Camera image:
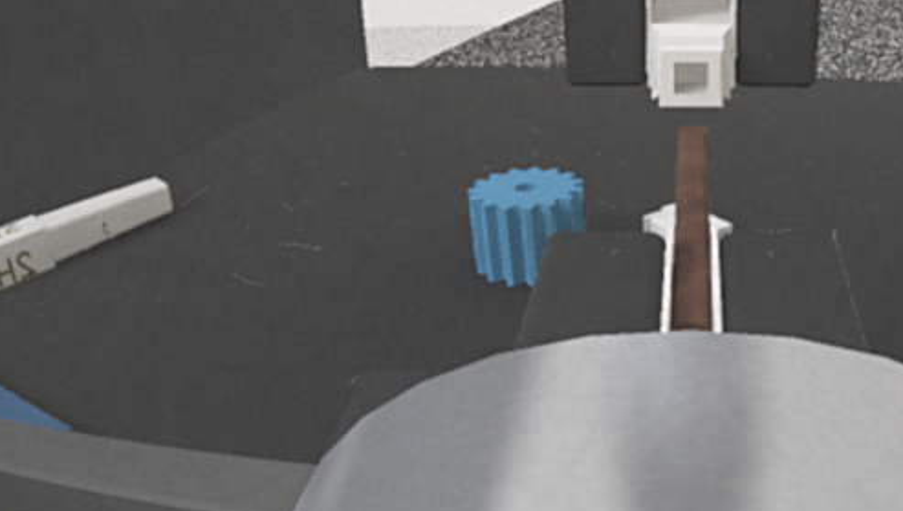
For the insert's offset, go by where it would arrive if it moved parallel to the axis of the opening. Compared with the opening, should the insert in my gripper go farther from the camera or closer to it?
It should go closer to the camera.
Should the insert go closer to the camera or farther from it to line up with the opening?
Closer
